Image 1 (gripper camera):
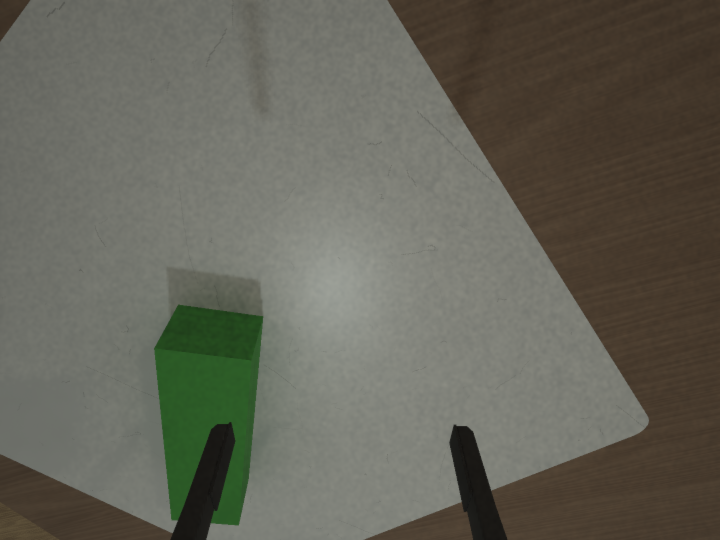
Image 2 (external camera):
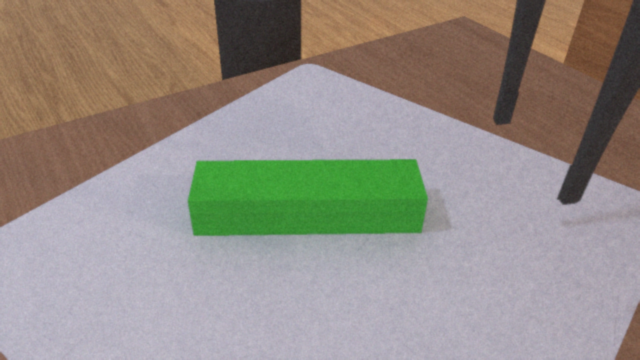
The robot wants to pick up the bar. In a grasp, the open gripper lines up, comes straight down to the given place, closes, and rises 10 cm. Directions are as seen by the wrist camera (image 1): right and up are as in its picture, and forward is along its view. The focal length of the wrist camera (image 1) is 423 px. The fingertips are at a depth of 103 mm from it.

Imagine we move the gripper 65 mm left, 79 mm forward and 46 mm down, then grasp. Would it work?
No

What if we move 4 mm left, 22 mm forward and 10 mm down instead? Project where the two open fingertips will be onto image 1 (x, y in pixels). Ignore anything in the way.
(241, 435) and (421, 437)

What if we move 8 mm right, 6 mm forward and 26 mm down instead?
(272, 521) and (477, 522)
